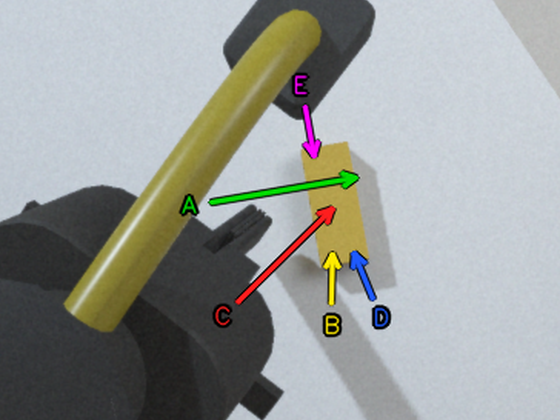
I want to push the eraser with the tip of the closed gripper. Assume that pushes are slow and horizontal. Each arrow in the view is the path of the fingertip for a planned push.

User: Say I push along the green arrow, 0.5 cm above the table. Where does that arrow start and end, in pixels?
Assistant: From (211, 202) to (355, 177)

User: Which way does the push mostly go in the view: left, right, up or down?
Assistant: right

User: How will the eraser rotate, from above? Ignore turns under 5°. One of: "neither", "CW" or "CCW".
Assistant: CW
